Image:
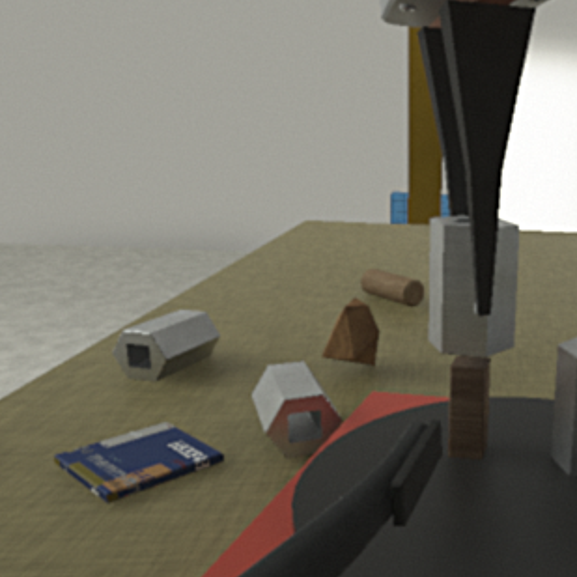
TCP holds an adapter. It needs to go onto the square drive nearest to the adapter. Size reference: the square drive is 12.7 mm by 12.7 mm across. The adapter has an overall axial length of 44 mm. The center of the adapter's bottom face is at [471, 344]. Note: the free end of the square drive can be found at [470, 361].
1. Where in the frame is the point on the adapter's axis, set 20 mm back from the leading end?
[472, 290]
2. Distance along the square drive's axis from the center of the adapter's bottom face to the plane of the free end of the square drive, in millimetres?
6.7 mm
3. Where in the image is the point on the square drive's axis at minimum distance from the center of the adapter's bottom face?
[471, 344]
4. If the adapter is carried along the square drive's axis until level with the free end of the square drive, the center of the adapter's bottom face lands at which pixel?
[470, 361]
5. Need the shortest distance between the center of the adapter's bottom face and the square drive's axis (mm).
0.0 mm
